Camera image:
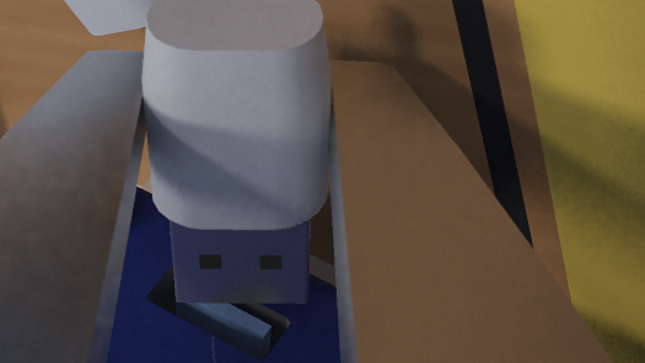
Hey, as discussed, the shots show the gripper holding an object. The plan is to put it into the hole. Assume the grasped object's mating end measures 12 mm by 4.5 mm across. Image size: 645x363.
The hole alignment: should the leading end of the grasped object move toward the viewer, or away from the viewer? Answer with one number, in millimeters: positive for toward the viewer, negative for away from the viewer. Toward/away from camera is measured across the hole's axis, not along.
1.6
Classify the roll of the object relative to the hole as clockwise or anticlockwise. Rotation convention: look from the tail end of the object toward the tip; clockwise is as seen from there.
Anticlockwise
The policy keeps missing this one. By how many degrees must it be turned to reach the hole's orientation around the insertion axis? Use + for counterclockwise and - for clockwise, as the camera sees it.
-29°
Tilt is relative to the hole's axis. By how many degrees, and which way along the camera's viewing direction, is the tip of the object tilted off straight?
5° toward the camera
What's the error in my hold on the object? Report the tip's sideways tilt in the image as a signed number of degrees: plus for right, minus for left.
3°
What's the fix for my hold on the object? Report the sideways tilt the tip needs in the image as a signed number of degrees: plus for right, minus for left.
-3°
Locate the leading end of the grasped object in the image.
(243, 285)
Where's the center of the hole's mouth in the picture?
(217, 309)
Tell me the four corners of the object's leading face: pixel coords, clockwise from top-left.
(179, 266), (308, 267), (308, 305), (175, 304)
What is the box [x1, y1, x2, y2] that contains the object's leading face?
[175, 266, 308, 305]
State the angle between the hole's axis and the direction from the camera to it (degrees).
35°
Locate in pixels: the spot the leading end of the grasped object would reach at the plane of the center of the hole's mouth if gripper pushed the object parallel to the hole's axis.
(242, 295)
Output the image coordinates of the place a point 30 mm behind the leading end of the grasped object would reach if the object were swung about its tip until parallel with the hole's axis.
(256, 46)
